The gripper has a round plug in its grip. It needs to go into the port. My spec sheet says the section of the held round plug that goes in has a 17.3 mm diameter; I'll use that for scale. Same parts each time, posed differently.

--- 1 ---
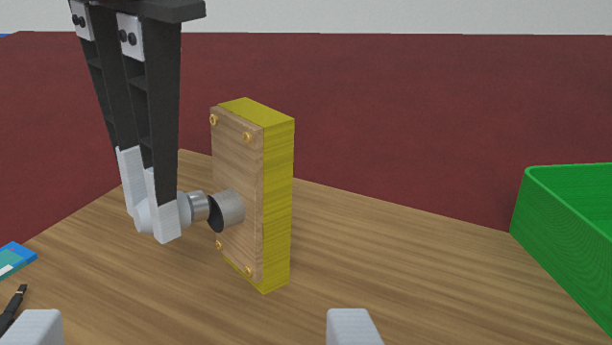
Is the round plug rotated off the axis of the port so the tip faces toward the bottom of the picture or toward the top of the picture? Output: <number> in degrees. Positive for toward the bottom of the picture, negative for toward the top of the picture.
7

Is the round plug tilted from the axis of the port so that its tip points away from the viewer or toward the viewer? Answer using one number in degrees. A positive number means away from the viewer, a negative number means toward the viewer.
-2

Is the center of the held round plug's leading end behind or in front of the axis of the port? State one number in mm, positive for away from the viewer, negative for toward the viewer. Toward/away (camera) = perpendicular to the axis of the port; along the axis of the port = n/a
1

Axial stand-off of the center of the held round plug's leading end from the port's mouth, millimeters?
1 mm

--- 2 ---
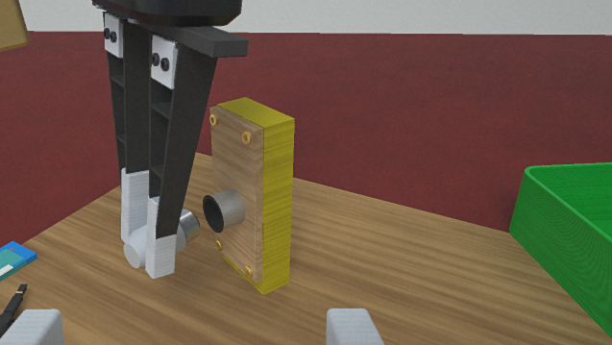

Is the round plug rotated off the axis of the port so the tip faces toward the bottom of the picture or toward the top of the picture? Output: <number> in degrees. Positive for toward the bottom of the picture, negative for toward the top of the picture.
-8

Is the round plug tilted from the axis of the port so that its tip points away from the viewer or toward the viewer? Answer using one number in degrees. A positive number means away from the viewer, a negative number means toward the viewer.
10

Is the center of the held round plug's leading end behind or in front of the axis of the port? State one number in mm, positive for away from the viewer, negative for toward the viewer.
0

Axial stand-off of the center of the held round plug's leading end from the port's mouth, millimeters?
13 mm

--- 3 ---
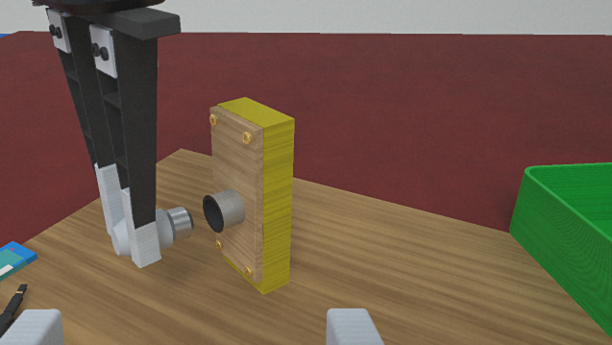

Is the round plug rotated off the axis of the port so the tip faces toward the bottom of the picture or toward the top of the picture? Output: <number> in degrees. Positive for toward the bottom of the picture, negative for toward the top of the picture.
4

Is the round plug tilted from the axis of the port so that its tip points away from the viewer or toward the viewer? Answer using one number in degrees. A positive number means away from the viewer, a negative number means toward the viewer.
-1

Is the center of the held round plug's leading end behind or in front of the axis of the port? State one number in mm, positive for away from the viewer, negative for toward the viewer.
-5

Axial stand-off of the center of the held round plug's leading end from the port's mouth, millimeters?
17 mm

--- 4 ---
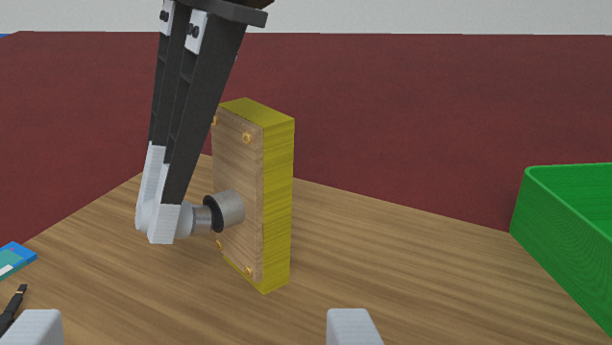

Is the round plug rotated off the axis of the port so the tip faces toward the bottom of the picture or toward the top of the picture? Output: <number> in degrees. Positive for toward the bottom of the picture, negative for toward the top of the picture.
22

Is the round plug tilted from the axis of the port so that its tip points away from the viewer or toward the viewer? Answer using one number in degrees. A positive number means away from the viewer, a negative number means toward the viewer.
0

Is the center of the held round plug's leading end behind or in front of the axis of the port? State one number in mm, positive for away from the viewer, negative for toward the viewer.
2

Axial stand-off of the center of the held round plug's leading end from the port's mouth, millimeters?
2 mm
